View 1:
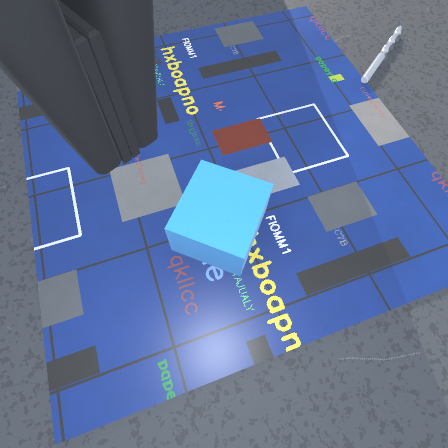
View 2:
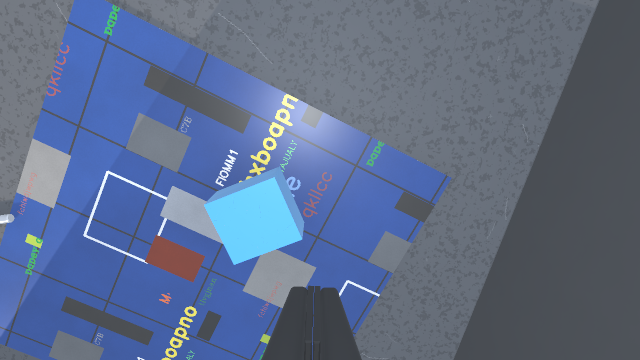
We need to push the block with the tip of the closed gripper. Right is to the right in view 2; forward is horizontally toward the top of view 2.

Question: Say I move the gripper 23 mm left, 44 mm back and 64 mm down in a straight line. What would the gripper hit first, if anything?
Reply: Nothing
